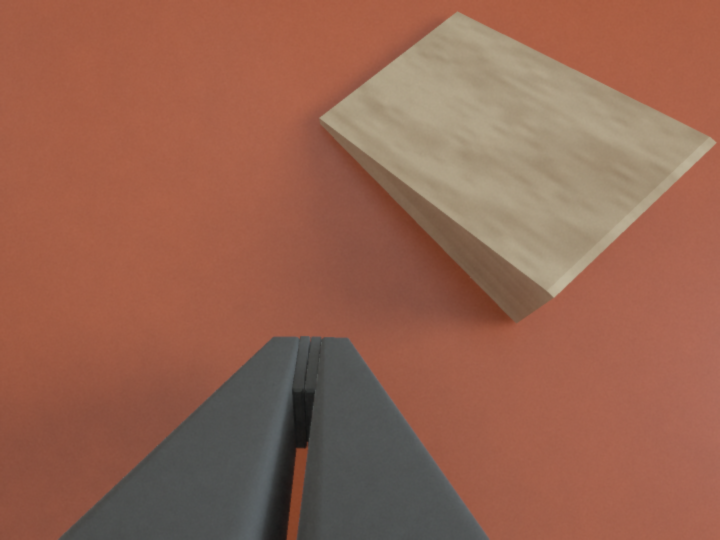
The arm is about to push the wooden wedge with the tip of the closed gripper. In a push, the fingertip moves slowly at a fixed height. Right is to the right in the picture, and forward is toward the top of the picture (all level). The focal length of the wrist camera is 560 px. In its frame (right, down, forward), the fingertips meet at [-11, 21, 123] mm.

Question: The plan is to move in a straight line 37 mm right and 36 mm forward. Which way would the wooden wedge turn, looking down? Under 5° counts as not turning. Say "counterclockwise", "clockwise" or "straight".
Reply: straight

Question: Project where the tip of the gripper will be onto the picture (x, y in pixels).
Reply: [469, 211]

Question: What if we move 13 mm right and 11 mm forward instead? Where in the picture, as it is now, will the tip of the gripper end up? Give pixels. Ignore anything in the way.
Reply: [370, 314]

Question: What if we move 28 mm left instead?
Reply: [184, 364]

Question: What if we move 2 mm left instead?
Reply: [303, 364]

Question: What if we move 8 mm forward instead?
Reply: [313, 327]
